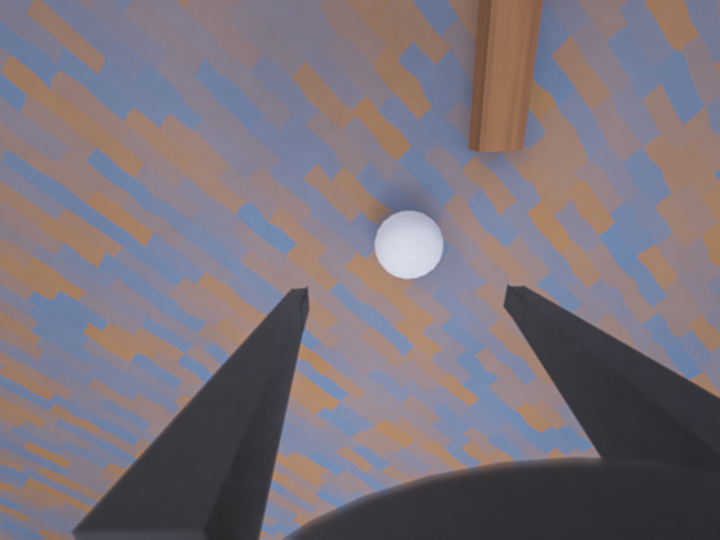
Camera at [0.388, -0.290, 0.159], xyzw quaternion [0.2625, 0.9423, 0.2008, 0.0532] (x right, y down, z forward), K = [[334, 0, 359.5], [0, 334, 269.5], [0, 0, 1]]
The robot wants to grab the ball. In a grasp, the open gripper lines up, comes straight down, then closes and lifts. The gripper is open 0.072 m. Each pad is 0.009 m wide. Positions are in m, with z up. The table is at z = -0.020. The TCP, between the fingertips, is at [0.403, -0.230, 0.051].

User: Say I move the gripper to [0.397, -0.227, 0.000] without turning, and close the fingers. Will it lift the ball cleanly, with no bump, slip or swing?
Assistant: Yes.
